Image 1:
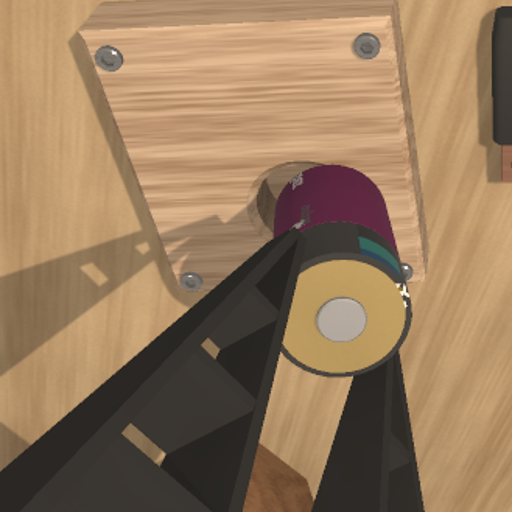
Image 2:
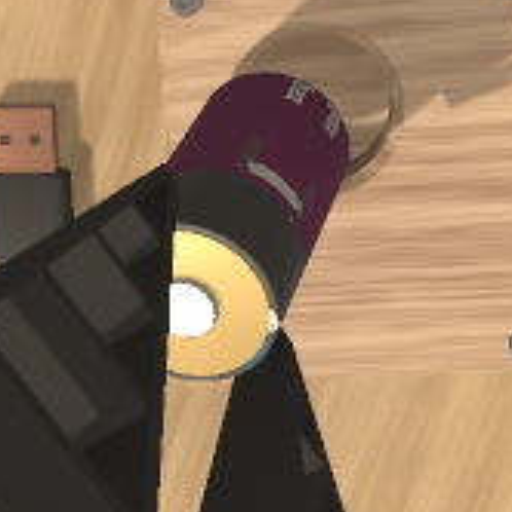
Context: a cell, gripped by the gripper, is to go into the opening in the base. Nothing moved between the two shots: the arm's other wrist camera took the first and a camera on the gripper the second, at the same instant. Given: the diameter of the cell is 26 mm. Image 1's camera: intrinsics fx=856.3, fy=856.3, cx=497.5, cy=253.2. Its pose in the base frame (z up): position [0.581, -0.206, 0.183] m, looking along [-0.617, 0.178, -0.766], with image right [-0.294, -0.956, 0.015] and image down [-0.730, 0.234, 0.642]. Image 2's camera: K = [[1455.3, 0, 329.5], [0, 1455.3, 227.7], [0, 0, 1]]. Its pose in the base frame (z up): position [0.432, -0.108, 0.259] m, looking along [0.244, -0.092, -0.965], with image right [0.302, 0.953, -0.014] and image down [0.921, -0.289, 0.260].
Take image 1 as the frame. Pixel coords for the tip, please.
x=331, y=216
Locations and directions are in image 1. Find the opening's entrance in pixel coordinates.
x=309, y=212
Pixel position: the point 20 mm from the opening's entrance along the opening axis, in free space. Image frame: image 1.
x=296, y=266
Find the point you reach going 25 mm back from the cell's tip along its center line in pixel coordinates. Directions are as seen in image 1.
x=336, y=261
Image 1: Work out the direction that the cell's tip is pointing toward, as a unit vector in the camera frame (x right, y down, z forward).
[-0.21, -0.41, 0.89]
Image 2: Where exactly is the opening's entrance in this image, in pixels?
x=315, y=110
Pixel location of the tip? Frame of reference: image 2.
x=273, y=142
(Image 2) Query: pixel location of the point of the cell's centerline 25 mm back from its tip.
x=234, y=216
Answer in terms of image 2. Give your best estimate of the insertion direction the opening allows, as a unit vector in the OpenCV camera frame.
[0.01, -0.26, 0.97]
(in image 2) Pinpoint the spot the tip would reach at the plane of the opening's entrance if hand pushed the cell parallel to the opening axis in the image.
x=276, y=134
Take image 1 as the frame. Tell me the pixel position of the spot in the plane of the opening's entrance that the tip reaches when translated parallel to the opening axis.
x=335, y=199
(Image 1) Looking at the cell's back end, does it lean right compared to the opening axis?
Yes
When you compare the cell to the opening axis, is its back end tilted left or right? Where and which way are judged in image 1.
Right
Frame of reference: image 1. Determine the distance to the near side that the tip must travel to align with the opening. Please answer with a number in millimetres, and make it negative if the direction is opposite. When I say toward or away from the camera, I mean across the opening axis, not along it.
-5.9
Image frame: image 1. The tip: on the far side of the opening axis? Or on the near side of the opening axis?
Near side
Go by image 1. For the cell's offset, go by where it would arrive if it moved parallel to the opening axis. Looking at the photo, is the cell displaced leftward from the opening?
No
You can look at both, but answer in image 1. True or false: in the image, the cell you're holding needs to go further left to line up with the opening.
True
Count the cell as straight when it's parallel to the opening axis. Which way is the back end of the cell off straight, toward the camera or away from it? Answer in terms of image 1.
Toward the camera, by 18°.
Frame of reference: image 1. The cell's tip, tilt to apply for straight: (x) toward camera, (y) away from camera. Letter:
x
